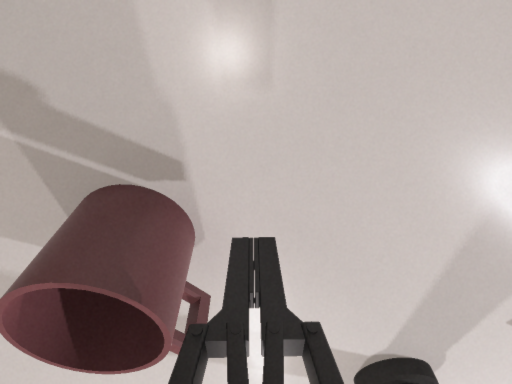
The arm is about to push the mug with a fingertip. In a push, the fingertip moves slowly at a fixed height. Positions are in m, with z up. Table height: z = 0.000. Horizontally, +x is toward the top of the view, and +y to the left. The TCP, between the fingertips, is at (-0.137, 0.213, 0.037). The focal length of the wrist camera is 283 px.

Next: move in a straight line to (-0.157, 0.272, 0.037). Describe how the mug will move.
It slides along with almost no turn.
